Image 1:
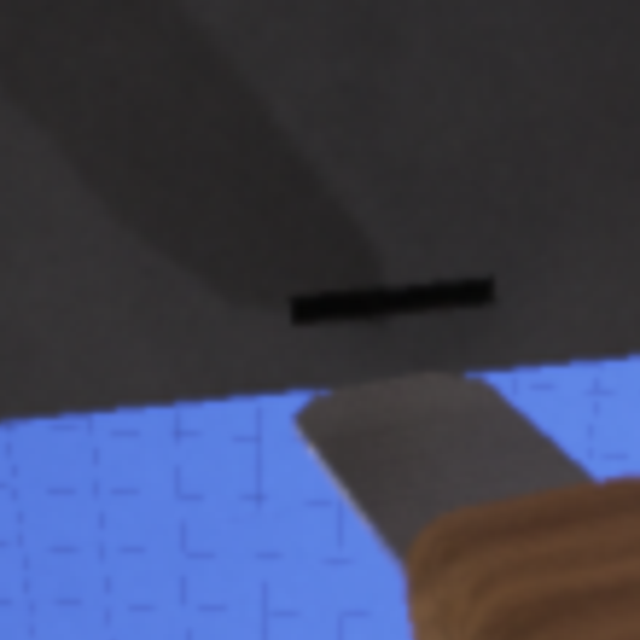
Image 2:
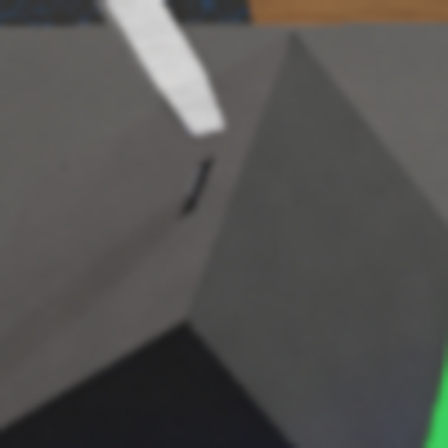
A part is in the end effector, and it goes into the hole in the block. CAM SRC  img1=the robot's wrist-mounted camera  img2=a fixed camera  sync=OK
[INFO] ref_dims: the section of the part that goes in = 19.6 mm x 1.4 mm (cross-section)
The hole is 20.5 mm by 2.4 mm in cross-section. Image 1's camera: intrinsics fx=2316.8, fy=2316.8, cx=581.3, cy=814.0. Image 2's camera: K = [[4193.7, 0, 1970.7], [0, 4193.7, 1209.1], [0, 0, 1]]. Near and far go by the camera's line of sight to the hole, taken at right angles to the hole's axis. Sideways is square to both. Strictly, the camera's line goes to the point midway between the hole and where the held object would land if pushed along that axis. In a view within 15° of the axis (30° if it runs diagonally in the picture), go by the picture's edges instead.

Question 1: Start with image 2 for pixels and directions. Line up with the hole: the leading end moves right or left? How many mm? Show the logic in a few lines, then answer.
Leading end at (207, 131), hole at (196, 187)
Gap along the axis ≈ 5.9 mm
Pushed straight in, it lands at (236, 167)
Its miss has a component of 43.8 px right
Scale that way ≈ 7.29 px/mm
Offset = 43.8 / 7.29 = 6.0 mm
So: Left, 6.0 mm

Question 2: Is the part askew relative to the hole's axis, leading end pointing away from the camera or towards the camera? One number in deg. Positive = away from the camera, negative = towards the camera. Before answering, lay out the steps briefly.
If it were straight, the part would be seen about 78° from end-on
It's seen about 94° from end-on
Its back end leans 94 - 78 = 16° away from the camera, so its leading end points towards the camera
So: -16

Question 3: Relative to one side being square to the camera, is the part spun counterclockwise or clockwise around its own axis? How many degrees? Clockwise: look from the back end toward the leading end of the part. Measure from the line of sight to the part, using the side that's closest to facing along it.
Clockwise, 18°

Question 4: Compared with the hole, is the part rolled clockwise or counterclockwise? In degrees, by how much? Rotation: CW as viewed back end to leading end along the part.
Counterclockwise, 1°

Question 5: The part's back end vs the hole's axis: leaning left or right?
Right

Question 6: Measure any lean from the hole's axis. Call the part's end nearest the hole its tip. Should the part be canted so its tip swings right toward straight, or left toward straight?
Right

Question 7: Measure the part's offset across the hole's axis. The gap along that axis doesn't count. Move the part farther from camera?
Yes

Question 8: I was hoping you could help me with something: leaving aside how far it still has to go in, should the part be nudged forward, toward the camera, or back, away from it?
back
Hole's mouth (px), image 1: (390, 300)
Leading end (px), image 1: (373, 386)
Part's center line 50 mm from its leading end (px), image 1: (506, 530)
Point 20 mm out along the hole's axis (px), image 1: (370, 341)
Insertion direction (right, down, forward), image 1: [0.02, -0.39, 0.92]
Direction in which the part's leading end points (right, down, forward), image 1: [-0.29, -0.39, 0.87]
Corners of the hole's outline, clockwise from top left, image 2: (199, 164), (213, 156), (192, 210), (178, 219)
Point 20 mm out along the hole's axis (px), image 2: (95, 66)
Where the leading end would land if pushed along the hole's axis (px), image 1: (378, 373)

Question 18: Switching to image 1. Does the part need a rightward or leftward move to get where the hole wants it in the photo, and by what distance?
Rightward, 1.4 mm

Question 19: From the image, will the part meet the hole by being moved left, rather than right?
No
